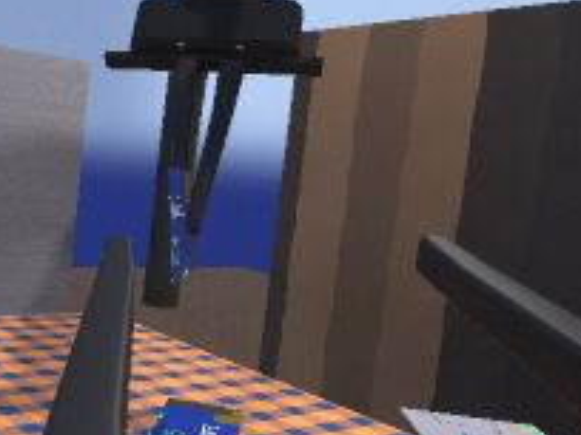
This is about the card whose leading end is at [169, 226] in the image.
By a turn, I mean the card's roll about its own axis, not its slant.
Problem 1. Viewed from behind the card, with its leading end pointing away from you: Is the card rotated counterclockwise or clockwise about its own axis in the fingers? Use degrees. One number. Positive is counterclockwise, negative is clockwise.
-7

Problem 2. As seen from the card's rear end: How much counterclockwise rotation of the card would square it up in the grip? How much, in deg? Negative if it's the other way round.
7
